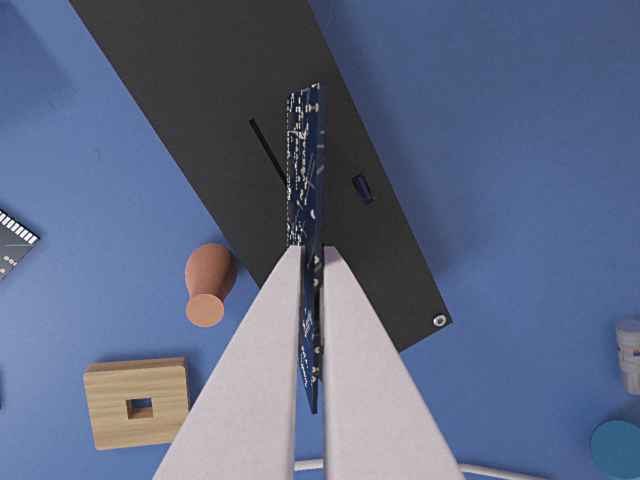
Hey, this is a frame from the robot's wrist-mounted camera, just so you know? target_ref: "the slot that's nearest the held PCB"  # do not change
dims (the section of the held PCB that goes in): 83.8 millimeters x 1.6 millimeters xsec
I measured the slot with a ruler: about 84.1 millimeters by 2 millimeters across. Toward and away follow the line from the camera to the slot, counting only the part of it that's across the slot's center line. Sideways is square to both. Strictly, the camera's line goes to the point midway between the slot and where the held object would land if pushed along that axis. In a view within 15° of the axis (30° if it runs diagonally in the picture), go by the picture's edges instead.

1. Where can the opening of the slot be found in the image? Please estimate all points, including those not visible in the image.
[308, 221]

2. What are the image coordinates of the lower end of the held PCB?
[289, 217]

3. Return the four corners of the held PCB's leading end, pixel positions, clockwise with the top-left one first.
[287, 102], [291, 102], [291, 315], [287, 315]

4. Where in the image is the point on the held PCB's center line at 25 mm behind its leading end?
[299, 237]

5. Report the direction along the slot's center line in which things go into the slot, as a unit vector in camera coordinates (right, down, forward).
[-0.18, -0.31, 0.93]

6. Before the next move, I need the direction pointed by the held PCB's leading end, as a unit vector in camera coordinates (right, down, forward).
[-0.19, -0.31, 0.93]

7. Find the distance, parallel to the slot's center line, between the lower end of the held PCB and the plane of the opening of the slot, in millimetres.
4.5 mm

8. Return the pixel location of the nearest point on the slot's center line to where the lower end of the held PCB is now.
[310, 224]

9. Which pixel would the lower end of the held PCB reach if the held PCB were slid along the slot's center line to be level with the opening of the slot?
[288, 215]

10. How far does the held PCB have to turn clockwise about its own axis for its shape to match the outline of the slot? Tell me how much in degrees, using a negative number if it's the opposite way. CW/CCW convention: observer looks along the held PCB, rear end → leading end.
-29

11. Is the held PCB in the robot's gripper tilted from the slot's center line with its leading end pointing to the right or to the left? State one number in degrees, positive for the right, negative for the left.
0

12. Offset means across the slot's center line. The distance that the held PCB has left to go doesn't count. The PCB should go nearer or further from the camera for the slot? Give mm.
Further, 6.1 mm.

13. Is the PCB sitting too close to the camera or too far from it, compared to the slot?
Too close
